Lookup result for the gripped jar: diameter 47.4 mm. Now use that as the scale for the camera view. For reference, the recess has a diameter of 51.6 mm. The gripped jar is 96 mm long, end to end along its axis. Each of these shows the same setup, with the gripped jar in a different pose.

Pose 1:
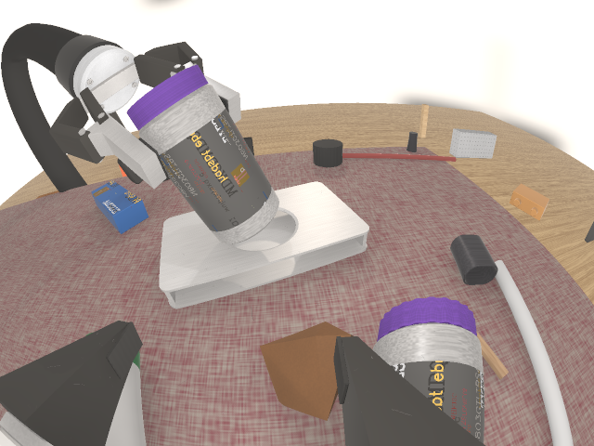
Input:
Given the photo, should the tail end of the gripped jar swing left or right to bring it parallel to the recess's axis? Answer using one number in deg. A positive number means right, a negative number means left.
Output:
21
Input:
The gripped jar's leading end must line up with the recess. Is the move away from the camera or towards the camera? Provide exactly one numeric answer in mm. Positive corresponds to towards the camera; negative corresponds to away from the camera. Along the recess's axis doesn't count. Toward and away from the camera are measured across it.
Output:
-11
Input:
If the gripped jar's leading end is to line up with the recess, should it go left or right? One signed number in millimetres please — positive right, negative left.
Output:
7

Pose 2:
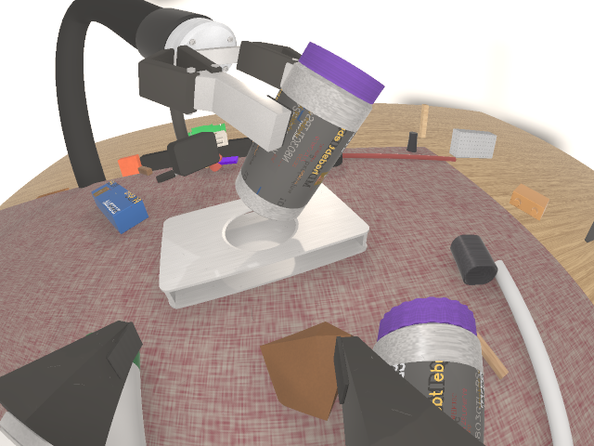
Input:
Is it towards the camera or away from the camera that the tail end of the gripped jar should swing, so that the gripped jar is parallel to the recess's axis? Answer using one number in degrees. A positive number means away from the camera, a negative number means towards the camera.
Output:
12
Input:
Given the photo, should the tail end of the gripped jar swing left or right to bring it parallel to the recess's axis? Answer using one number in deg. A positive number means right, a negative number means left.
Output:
-30
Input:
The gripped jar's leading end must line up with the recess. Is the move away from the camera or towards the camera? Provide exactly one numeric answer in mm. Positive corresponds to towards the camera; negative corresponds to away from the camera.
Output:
-4
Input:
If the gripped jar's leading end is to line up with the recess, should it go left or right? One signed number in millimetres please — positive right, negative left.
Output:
-9

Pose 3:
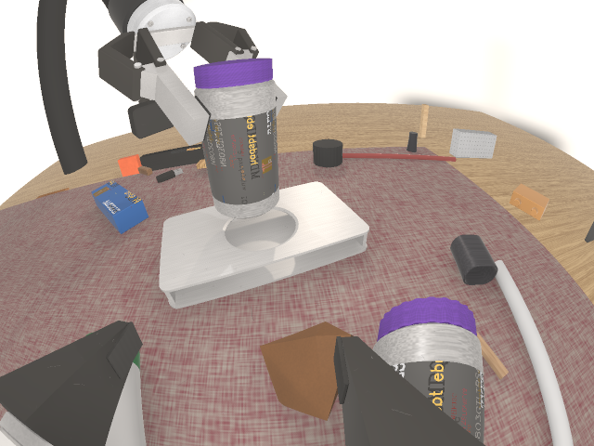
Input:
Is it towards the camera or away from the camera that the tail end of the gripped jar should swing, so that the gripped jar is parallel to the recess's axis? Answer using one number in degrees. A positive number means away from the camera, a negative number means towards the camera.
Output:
5
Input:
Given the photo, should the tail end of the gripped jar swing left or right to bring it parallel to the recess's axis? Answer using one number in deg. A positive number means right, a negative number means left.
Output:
-2
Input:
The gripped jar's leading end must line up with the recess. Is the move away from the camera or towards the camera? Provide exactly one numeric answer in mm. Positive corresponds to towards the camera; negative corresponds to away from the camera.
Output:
12
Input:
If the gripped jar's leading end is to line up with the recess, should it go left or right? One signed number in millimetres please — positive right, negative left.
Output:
6

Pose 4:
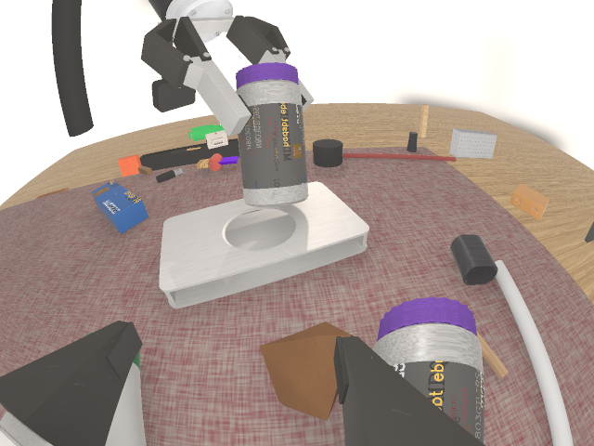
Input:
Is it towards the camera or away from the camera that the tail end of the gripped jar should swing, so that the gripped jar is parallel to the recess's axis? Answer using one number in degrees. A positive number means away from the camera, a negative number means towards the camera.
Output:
-20
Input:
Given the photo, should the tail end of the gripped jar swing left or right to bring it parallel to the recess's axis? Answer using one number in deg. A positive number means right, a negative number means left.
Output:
-2
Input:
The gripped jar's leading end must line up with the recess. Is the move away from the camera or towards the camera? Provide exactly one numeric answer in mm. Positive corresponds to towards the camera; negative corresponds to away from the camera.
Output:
14
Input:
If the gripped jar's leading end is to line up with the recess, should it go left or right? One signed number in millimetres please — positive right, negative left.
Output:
-15

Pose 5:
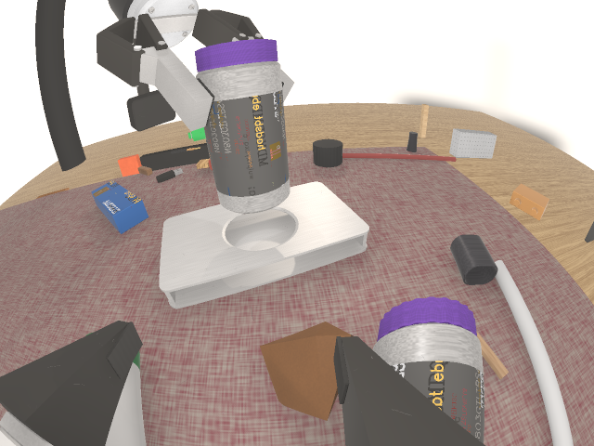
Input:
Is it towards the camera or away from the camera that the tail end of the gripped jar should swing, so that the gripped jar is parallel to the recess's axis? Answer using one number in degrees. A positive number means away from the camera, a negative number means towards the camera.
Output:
0
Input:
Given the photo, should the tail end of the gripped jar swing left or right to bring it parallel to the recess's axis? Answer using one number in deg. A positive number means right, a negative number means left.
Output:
0
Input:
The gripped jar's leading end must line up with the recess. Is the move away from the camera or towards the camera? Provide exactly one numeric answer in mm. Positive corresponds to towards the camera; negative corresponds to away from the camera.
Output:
0
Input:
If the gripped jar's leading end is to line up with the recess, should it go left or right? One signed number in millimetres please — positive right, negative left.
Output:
0

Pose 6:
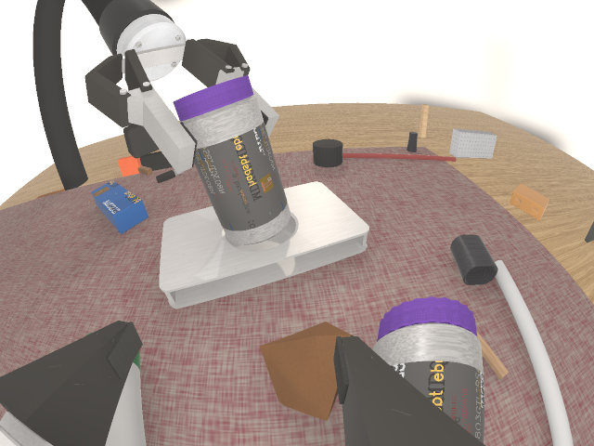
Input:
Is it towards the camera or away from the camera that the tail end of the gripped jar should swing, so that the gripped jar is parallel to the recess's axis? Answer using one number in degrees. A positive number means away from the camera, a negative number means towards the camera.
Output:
-3
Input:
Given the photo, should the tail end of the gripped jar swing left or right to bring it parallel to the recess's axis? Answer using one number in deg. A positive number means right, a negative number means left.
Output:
10
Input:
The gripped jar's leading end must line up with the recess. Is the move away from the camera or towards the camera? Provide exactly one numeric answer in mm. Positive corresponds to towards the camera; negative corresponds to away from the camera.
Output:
-3
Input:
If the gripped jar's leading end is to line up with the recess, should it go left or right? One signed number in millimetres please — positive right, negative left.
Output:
1

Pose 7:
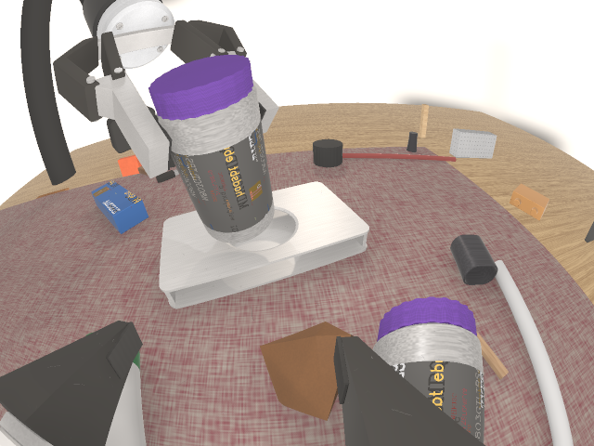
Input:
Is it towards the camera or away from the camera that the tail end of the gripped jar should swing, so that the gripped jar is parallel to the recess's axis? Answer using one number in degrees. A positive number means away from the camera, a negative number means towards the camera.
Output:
17
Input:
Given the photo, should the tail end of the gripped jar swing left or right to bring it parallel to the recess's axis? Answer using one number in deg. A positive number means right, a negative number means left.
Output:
4
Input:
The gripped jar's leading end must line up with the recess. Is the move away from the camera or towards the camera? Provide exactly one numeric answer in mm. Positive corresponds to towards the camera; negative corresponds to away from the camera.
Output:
-7
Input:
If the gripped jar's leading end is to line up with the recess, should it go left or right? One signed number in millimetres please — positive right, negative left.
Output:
13

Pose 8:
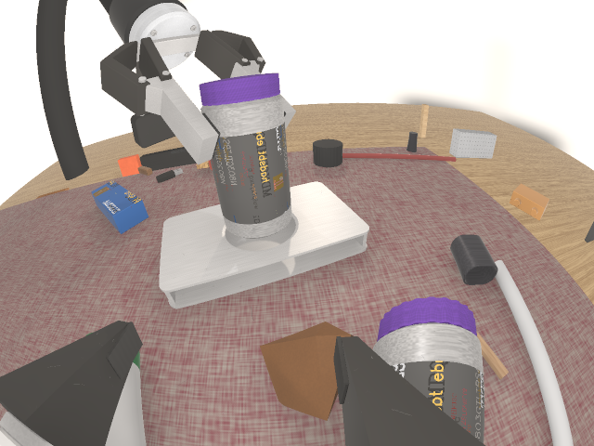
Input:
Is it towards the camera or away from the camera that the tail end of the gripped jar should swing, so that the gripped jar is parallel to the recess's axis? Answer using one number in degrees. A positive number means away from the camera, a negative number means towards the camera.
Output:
0
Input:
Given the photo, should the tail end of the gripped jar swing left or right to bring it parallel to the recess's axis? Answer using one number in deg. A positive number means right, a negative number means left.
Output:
0
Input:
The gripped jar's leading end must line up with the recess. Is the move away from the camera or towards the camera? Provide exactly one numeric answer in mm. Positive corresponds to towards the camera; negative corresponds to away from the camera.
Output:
0
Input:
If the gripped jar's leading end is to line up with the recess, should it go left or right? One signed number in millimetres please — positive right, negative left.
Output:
0
